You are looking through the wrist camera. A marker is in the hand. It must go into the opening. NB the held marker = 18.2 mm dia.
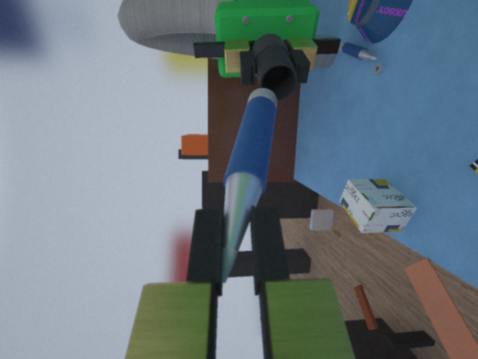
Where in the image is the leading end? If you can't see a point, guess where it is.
[262, 101]
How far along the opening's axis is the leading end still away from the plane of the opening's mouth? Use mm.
4.2 mm
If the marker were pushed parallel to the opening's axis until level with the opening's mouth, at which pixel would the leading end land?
[262, 98]
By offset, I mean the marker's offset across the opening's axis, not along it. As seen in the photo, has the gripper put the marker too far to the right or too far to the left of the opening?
It has put it too far to the left.
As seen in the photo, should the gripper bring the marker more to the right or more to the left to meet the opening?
It should bring it more to the right.
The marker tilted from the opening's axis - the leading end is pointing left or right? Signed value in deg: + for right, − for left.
+11.2
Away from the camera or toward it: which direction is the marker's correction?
Toward the camera.
